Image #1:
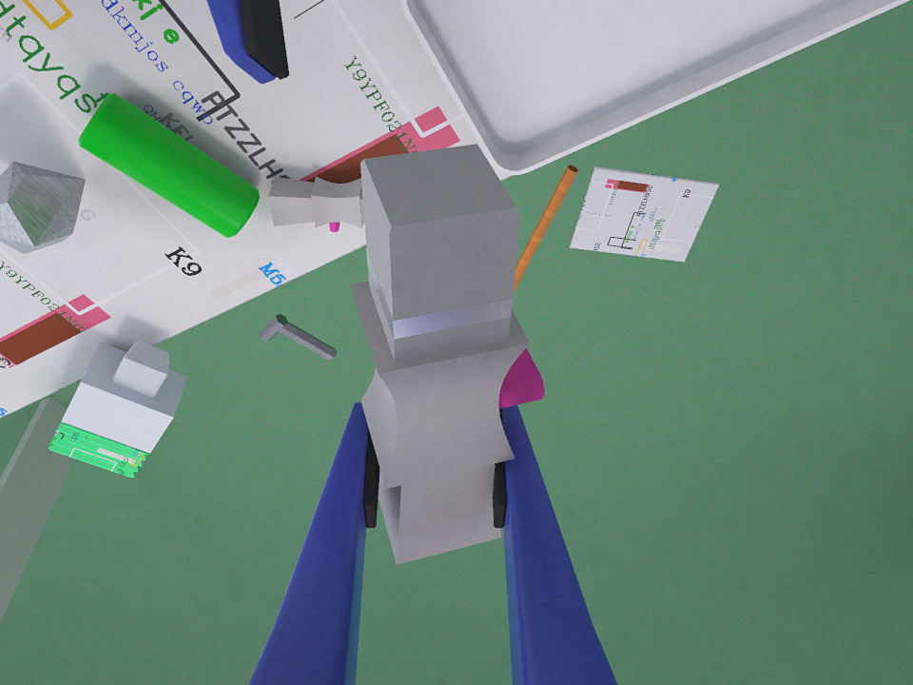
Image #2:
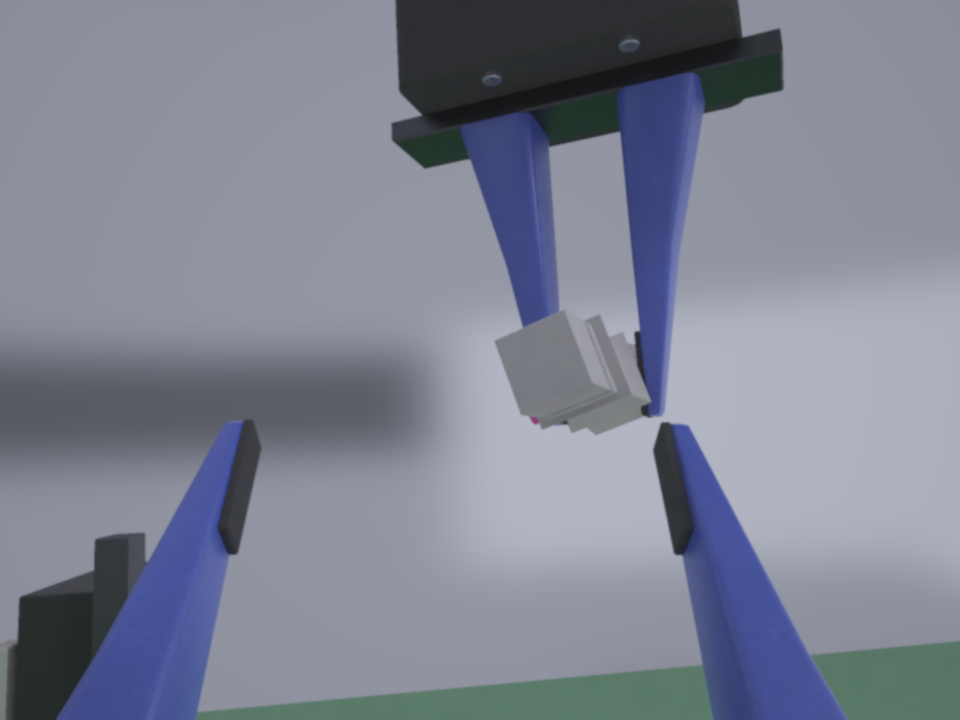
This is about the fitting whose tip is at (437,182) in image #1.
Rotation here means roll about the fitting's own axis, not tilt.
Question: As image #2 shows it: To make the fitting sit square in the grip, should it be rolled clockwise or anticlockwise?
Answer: Clockwise
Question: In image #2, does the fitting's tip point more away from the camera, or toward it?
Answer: Toward
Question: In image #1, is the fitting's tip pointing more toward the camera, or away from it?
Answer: Toward
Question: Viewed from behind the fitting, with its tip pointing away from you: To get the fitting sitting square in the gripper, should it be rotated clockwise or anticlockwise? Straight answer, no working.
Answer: Anticlockwise
